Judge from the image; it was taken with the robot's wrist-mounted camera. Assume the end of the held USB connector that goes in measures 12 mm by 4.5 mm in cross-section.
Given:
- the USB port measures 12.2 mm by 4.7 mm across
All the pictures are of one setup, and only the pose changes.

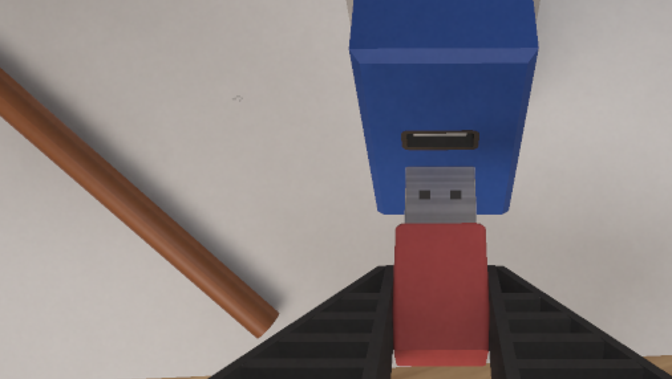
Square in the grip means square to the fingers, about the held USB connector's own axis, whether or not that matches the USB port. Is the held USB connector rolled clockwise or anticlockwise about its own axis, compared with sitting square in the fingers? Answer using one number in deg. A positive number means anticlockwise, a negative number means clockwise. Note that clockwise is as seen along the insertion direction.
0

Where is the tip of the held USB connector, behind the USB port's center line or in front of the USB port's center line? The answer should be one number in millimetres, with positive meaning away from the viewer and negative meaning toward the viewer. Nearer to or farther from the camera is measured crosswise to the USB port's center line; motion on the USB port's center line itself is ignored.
0.0

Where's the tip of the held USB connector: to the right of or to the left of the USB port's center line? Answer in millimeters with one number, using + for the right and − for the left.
0.0

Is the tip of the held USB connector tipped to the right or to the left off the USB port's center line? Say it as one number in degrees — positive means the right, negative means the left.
0

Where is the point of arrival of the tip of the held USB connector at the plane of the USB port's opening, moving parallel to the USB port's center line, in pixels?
(440, 140)

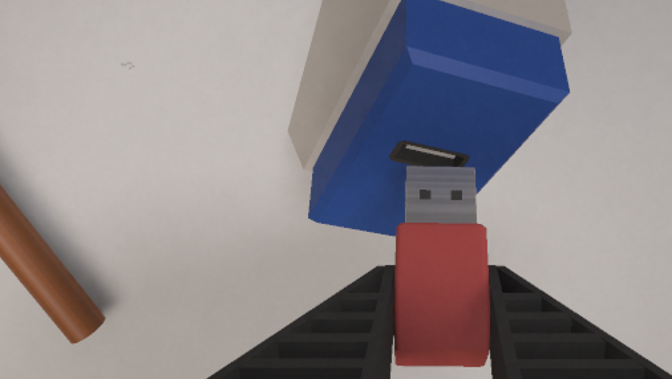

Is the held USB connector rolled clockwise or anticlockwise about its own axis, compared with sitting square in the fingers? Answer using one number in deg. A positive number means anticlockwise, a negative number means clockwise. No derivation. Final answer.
-2

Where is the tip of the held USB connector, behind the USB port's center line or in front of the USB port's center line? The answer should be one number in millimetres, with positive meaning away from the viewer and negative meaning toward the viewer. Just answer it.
-1.9

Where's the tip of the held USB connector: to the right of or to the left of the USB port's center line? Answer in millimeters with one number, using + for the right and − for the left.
1.9

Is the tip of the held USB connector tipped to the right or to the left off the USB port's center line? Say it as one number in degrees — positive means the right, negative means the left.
2

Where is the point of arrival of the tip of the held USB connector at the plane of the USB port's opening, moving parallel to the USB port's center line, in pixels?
(439, 151)

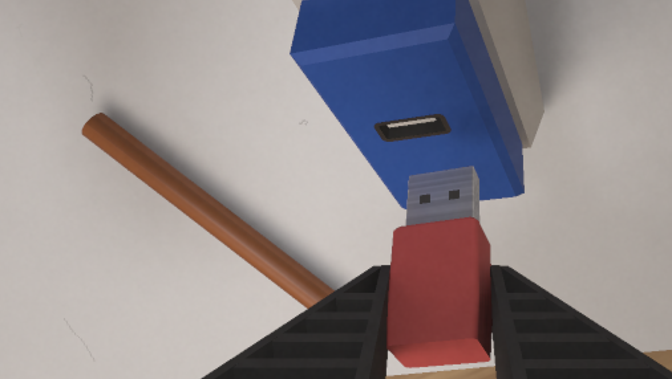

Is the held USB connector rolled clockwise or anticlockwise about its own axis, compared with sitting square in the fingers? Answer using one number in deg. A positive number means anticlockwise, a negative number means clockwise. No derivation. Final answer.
17

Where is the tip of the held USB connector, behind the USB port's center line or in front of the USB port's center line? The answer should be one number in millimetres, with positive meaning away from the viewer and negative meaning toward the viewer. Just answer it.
-1.3

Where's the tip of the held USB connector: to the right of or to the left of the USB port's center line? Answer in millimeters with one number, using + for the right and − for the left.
6.4

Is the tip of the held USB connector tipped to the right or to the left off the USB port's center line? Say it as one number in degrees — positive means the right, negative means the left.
0

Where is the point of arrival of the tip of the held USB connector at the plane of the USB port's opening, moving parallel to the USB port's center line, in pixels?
(446, 126)

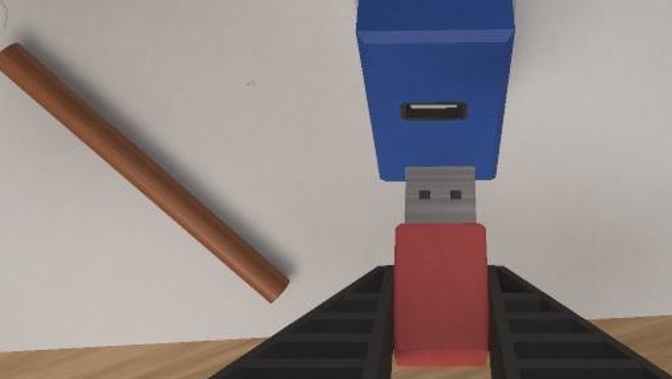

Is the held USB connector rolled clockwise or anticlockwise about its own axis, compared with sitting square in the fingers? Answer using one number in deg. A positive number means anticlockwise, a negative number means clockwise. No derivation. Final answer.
0

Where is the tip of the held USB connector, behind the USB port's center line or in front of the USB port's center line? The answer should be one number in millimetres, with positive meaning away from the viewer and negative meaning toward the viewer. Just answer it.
-13.2

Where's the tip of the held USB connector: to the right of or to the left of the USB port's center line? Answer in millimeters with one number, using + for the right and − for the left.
1.1

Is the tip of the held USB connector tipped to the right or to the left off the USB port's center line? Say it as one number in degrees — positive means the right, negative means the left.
0

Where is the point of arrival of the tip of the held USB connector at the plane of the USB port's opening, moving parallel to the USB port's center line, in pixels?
(439, 73)

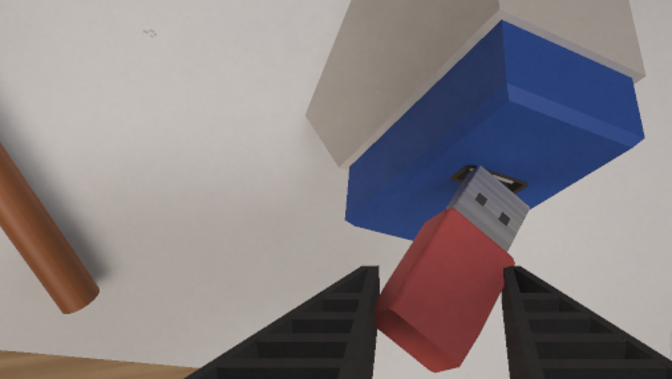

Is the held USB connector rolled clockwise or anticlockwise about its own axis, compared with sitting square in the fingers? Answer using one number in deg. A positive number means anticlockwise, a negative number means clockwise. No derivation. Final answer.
-32

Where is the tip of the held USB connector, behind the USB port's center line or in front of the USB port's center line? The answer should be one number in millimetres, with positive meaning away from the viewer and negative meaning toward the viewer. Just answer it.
-2.3

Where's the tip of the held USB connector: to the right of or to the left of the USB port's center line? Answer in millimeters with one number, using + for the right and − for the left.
1.6

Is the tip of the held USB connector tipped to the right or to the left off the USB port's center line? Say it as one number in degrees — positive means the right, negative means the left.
27

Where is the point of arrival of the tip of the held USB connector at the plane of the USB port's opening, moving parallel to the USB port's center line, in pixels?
(498, 174)

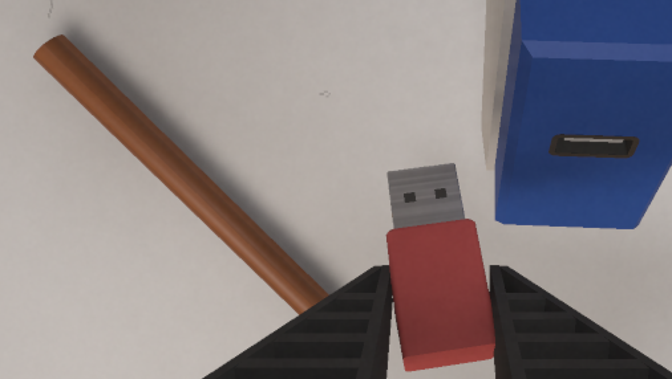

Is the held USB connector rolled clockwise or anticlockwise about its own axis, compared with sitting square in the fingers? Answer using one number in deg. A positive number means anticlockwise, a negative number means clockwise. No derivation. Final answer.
0

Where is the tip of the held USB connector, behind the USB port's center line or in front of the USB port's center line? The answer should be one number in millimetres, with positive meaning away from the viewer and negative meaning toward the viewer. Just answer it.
6.1

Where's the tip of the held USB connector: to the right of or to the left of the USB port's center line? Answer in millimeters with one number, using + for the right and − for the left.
-29.4

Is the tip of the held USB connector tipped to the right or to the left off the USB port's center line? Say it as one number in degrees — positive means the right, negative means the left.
-11

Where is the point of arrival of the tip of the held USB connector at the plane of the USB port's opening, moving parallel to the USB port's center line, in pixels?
(421, 166)

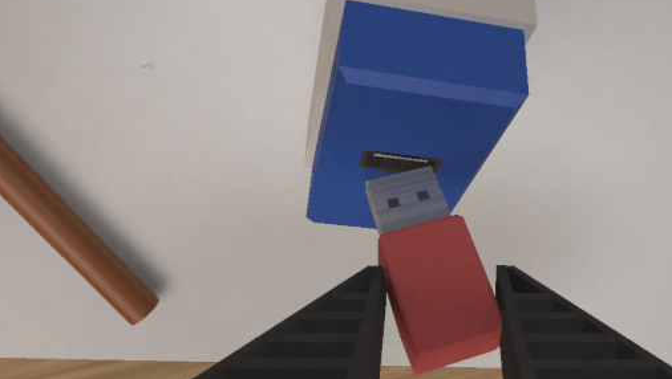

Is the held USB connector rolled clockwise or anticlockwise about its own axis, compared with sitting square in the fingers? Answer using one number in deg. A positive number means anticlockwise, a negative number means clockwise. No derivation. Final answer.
-5

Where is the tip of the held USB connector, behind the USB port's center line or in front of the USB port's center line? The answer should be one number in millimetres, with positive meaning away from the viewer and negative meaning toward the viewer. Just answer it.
1.4

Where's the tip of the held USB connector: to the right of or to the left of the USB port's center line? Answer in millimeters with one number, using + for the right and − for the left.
-0.2

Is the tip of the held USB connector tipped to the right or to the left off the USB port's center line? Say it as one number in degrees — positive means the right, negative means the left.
-19

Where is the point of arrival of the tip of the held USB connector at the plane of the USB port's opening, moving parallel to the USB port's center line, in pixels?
(399, 167)

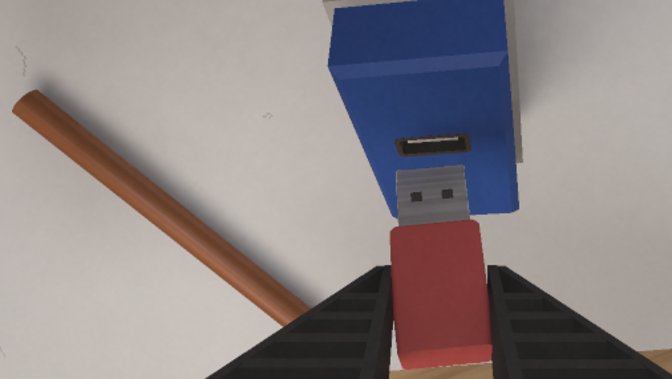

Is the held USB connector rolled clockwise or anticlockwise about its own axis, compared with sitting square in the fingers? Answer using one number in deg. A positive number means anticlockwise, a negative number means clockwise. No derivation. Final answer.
3

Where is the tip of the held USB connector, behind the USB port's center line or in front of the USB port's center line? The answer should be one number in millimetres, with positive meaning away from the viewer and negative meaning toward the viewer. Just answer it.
-3.6

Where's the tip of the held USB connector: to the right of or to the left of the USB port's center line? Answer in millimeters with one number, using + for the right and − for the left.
-0.5

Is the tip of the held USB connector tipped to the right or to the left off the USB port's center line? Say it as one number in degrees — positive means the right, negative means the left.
-5

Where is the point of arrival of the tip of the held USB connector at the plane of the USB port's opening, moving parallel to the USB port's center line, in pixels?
(430, 135)
